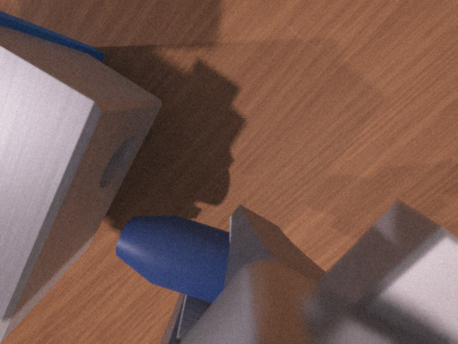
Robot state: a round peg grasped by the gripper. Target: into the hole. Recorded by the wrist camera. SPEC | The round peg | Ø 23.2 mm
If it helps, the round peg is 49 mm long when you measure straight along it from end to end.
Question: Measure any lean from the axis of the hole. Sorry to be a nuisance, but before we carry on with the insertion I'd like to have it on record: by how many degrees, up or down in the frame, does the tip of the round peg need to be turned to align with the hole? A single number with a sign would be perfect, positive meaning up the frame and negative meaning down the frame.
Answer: +10°

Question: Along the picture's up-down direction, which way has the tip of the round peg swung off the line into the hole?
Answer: Downward

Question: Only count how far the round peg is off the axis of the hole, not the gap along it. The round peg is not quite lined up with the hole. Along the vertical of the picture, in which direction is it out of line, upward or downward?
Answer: Downward

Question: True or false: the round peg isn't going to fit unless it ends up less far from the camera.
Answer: False

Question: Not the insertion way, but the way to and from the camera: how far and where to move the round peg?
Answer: 6.0 mm farther from the camera

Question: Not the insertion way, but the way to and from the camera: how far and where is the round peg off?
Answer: 6.0 mm too close to the camera

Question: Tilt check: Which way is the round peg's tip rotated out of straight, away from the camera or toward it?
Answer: The tip is rotated 15° away from the camera.

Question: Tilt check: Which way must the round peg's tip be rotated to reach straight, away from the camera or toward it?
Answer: The tip must be rotated 15° toward the camera.

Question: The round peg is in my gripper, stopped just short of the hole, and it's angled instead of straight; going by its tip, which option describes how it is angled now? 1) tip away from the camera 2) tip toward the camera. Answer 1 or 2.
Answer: 1
